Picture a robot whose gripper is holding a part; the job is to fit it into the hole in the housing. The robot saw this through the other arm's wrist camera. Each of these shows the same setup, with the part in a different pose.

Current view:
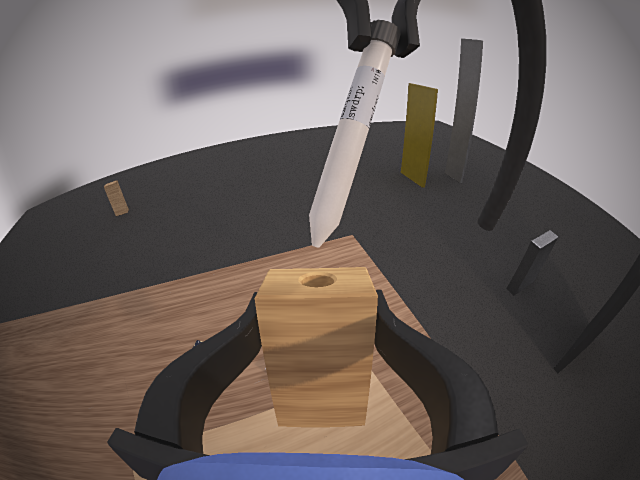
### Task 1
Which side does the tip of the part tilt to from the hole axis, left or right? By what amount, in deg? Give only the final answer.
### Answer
19° left
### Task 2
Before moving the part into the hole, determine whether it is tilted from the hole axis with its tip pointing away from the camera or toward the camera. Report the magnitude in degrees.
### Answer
7° toward
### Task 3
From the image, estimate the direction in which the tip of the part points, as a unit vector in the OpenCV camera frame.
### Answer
[-0.30, 0.95, 0.12]
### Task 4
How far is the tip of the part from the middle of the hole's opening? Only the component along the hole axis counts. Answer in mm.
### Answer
13 mm

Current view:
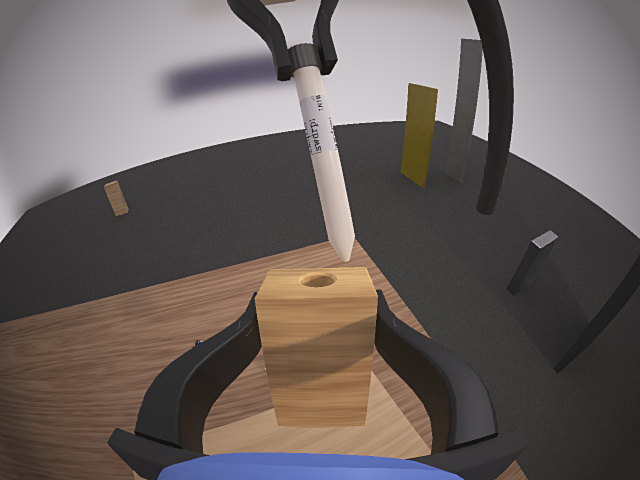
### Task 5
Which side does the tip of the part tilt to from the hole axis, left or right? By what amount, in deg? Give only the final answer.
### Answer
10° right
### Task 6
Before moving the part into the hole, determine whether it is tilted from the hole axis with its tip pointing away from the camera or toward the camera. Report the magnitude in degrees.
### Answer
2° toward
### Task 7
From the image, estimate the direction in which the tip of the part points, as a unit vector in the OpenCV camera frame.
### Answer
[0.21, 0.95, 0.22]
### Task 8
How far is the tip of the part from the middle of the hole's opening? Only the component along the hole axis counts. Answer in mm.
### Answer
0 mm

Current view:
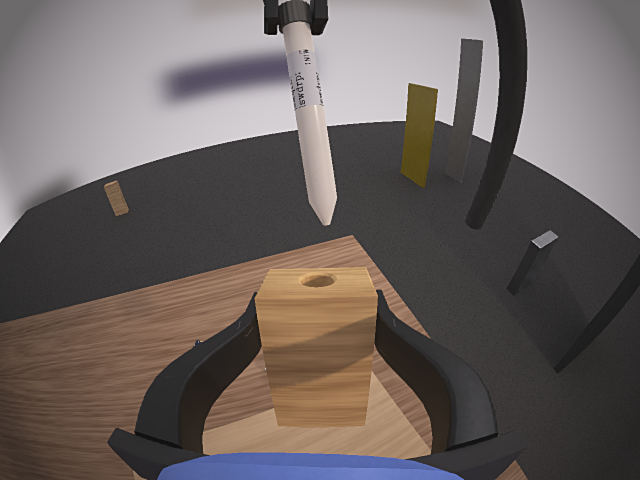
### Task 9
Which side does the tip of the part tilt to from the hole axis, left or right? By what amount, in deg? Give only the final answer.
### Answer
7° right
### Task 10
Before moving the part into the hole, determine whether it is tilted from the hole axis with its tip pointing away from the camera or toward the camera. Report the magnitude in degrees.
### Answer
1° away
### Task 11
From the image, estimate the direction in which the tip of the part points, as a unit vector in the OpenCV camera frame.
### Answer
[0.15, 0.95, 0.27]
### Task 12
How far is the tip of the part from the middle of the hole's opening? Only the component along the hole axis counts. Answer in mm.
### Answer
19 mm

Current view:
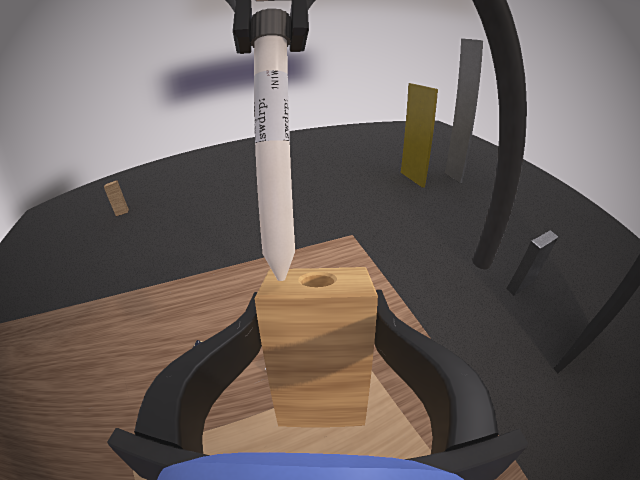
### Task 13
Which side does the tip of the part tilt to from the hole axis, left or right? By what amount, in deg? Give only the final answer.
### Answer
0°
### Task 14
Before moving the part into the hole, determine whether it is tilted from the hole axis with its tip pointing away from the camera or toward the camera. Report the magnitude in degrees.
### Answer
2° toward
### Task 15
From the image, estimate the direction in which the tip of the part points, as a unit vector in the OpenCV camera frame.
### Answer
[0.04, 0.97, 0.24]
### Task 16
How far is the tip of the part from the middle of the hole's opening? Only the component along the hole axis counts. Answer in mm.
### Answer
3 mm

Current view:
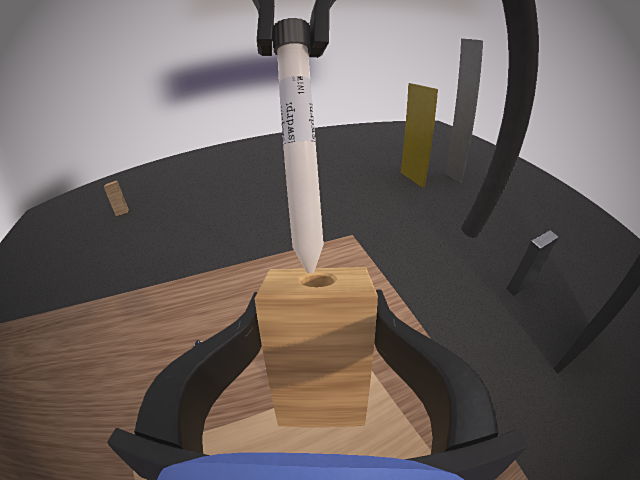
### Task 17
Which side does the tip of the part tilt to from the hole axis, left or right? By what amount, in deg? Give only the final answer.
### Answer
3° right
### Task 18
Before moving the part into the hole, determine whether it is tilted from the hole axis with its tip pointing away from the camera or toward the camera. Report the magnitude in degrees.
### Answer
2° toward
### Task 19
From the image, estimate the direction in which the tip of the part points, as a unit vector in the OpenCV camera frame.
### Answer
[0.08, 0.97, 0.23]
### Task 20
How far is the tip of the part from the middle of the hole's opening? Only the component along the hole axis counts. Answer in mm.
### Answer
3 mm

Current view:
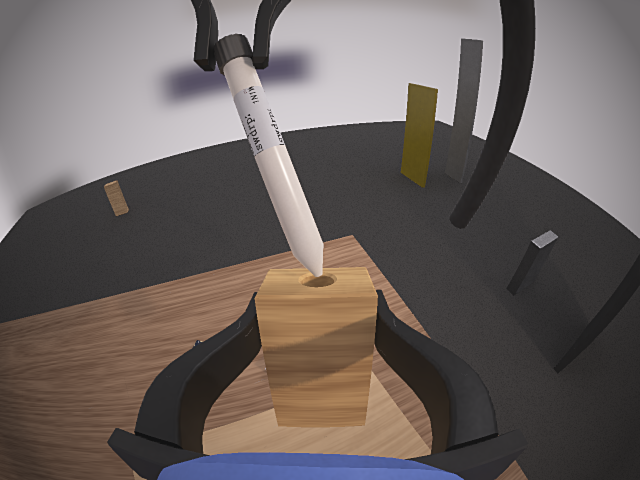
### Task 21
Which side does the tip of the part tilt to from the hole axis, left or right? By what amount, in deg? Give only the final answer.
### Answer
19° right
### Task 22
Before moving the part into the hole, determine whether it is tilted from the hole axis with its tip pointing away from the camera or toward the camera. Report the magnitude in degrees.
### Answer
5° toward
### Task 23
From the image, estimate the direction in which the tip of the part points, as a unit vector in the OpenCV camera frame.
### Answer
[0.36, 0.92, 0.17]
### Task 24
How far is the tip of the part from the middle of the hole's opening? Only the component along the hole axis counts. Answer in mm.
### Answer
3 mm

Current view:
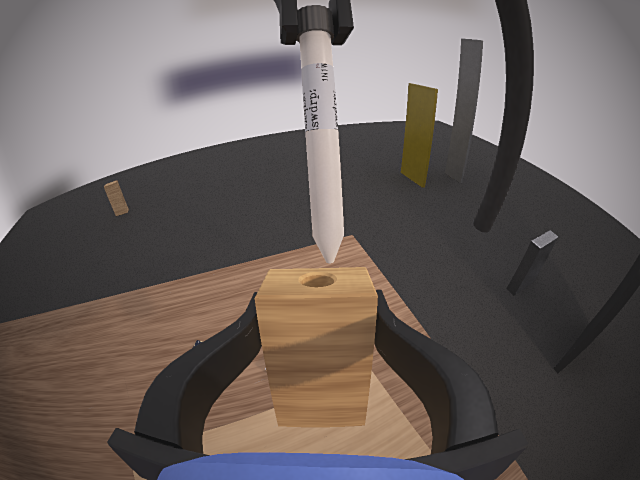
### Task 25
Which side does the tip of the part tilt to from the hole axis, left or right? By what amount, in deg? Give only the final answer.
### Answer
2° right
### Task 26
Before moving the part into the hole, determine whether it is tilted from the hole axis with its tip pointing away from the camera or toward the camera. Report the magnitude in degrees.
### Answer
1° toward
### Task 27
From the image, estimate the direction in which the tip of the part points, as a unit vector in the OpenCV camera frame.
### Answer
[0.07, 0.97, 0.25]
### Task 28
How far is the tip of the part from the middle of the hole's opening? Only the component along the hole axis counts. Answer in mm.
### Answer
7 mm

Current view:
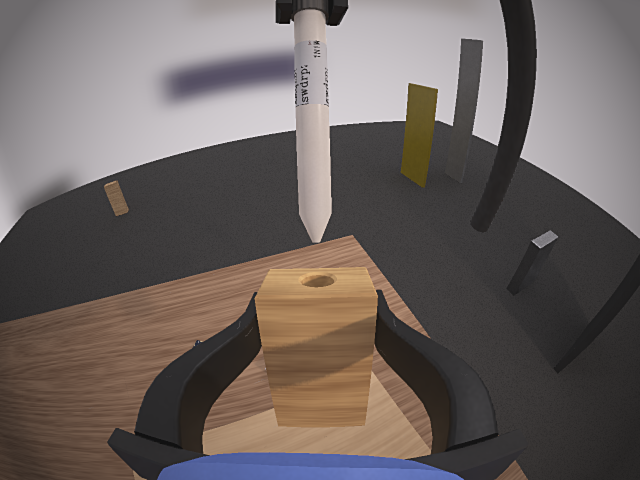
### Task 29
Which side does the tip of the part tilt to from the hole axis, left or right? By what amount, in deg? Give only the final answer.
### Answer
0°
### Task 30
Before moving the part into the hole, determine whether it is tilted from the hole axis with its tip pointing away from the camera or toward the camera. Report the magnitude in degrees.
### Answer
0°
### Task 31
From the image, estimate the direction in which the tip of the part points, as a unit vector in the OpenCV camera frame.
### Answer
[0.03, 0.96, 0.26]
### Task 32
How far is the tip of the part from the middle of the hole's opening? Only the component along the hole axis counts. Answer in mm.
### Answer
16 mm
